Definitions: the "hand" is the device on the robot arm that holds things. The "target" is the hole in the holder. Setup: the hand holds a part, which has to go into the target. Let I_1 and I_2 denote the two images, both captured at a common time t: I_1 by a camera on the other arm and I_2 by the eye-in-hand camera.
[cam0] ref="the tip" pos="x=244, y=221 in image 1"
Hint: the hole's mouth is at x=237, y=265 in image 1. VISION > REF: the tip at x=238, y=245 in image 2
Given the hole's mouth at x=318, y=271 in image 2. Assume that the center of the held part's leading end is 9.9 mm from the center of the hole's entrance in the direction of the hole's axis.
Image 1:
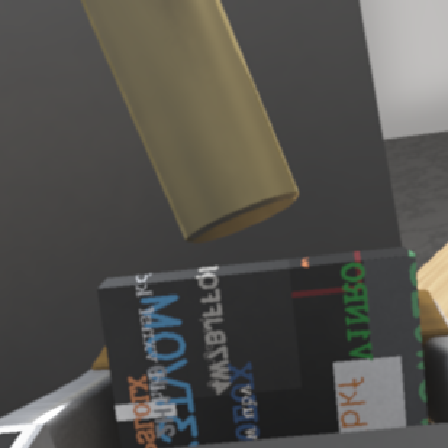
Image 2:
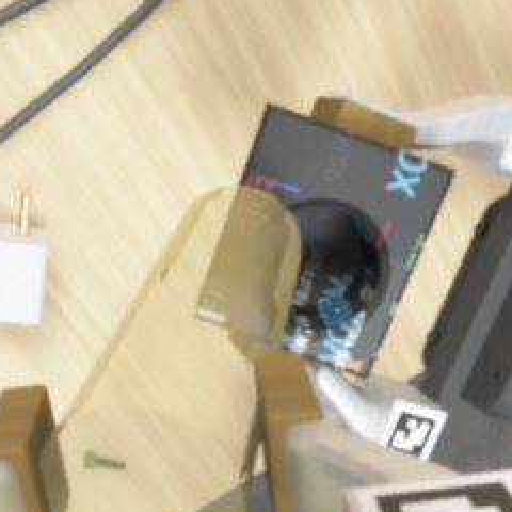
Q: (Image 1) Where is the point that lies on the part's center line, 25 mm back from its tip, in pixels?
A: x=200, y=118
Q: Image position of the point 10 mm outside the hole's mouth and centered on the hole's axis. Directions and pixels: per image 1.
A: x=231, y=214
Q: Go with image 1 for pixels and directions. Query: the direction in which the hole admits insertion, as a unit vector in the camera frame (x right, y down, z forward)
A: [0.11, 0.98, 0.14]
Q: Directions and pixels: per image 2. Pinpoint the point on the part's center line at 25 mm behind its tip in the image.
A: x=220, y=290
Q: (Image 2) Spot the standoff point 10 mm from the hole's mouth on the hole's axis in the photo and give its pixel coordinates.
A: x=321, y=276
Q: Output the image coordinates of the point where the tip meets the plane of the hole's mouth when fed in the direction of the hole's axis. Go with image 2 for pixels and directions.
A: x=239, y=242
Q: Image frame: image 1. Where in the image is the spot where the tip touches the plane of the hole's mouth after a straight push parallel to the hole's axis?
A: x=249, y=264
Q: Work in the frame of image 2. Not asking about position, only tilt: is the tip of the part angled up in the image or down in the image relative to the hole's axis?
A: up
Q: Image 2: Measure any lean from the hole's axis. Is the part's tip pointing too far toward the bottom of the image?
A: No
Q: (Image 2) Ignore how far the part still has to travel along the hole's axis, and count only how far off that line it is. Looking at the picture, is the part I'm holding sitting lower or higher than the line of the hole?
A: higher
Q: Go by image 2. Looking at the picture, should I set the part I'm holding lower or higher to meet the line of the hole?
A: lower
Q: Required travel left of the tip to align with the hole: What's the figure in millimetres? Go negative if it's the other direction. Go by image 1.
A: 3
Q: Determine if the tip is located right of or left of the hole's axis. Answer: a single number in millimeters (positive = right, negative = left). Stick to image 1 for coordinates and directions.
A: 3
